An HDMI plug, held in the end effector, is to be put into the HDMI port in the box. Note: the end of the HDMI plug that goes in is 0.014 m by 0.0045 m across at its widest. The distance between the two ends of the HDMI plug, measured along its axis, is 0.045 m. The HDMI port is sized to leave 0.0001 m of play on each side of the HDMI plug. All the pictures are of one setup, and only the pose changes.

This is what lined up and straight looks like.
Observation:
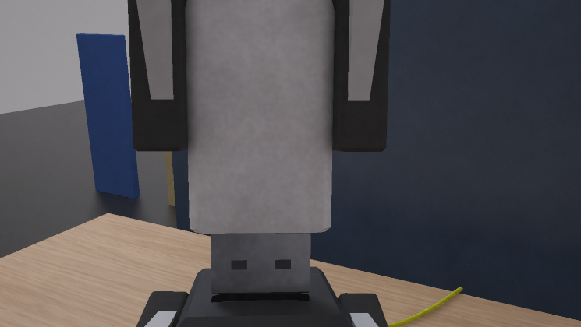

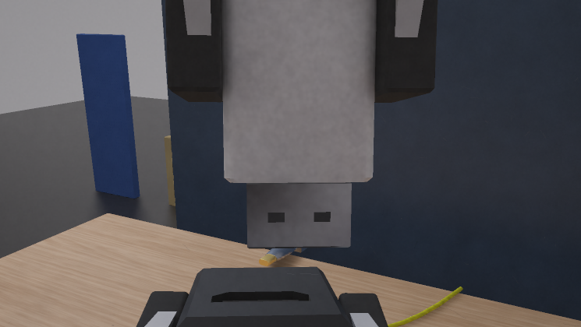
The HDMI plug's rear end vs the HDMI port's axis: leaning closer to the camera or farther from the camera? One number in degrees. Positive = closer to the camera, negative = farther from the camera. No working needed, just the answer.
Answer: 0
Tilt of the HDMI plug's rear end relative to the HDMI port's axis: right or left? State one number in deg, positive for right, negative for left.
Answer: 0
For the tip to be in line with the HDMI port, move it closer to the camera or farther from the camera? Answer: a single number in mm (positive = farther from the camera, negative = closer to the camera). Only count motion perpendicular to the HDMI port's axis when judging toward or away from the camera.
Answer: 2.7
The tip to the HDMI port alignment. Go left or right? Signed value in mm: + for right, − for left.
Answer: -5.3

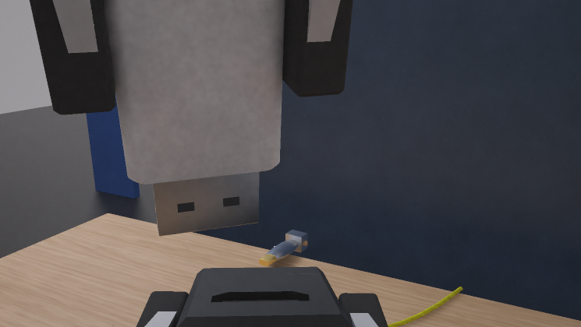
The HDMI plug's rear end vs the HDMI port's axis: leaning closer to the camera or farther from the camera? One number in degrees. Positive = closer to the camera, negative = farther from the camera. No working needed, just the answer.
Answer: 24
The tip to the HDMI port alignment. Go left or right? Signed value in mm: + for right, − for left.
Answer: 7.6

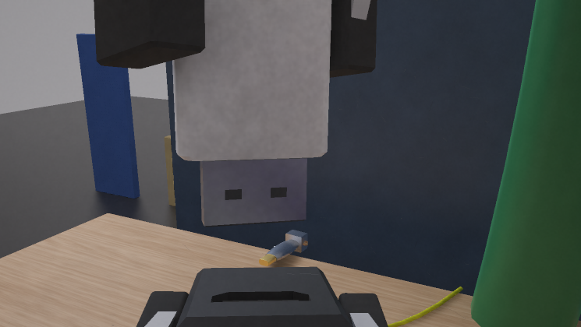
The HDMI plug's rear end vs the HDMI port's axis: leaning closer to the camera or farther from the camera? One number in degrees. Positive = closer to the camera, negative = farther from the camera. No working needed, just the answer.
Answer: 6
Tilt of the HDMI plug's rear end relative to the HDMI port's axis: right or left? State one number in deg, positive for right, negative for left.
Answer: 0
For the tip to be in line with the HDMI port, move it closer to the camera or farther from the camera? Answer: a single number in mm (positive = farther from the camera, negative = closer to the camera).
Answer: 2.5
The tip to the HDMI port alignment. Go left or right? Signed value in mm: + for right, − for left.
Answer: 1.1

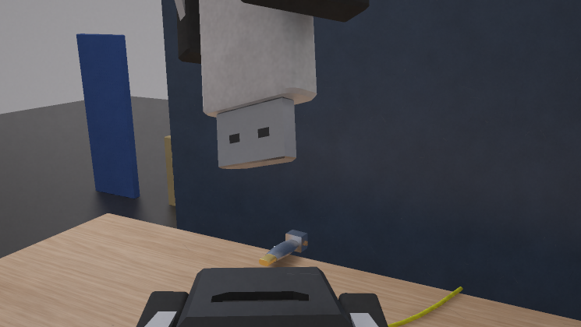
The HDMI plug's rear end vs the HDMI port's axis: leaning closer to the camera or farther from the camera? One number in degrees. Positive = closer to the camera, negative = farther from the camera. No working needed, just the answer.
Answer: -10
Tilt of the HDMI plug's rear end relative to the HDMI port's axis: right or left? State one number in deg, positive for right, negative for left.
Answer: -2
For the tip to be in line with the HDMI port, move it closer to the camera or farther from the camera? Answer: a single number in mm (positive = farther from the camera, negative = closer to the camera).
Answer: -7.6
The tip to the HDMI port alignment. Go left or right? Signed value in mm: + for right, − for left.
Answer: 0.1
